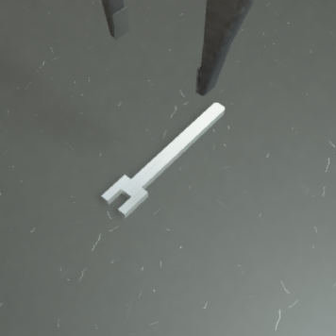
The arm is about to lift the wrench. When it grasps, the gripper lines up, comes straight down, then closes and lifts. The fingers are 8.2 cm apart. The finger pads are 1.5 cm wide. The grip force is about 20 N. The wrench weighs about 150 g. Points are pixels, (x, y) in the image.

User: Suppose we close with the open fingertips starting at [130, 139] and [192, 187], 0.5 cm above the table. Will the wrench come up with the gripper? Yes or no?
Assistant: Yes
